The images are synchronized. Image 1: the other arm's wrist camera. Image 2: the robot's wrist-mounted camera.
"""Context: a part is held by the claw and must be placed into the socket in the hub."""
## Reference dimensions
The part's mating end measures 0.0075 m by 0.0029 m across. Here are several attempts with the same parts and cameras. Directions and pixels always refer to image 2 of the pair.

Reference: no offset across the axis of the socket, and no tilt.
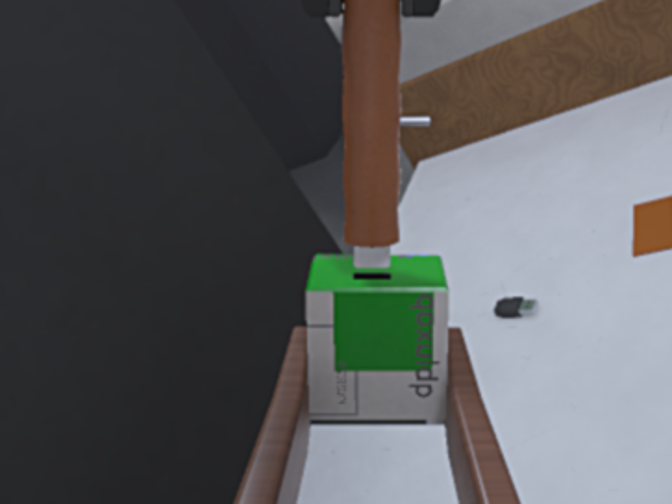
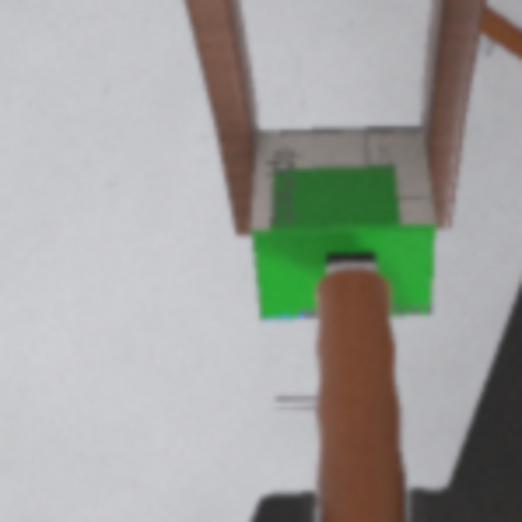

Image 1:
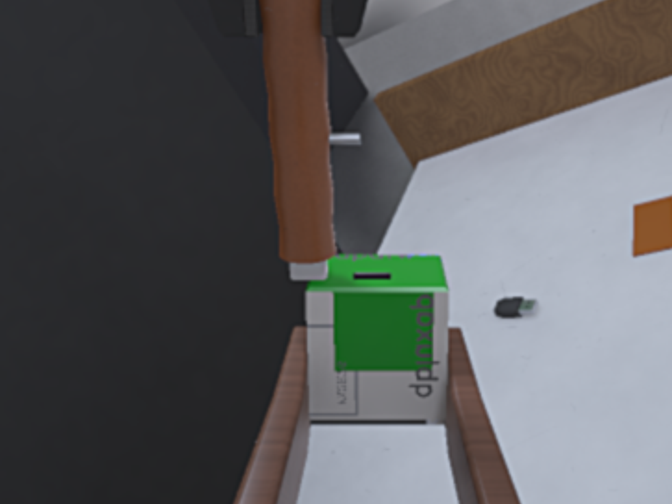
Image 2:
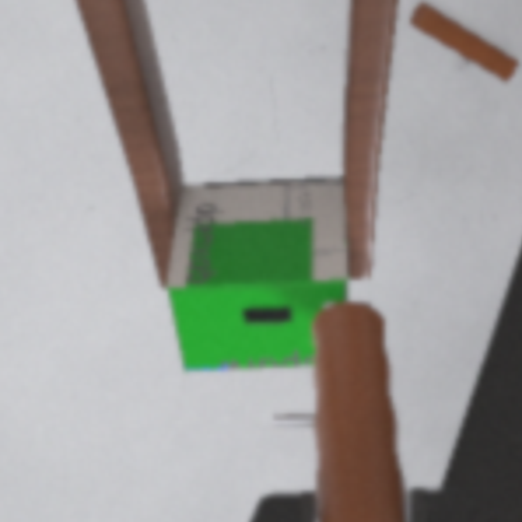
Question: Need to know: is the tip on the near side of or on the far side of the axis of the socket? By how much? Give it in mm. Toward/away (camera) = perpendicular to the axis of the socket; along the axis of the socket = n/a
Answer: Near side, 1.7 mm

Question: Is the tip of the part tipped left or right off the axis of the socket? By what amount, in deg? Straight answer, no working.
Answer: 0 deg

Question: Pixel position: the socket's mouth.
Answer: (267, 315)

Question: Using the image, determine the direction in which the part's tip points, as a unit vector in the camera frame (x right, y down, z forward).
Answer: [-0.03, -0.62, 0.78]

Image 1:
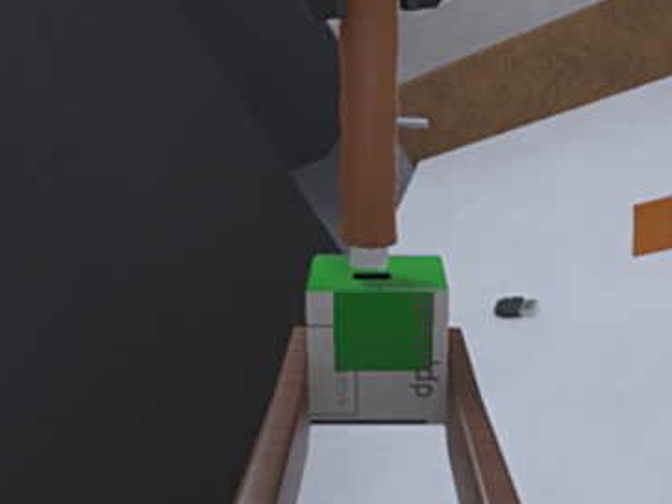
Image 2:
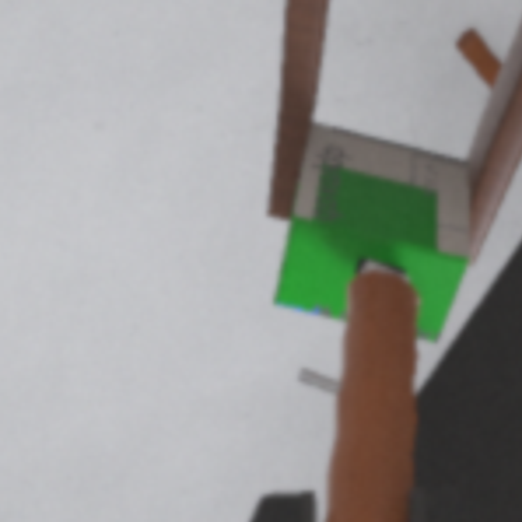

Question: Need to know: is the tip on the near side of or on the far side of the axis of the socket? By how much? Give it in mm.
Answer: Near side, 1.5 mm

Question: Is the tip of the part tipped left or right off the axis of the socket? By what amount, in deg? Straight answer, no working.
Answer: 0 deg

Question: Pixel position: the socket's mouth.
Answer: (380, 271)

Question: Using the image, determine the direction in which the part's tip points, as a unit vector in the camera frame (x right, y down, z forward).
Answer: [0.07, -0.71, 0.70]
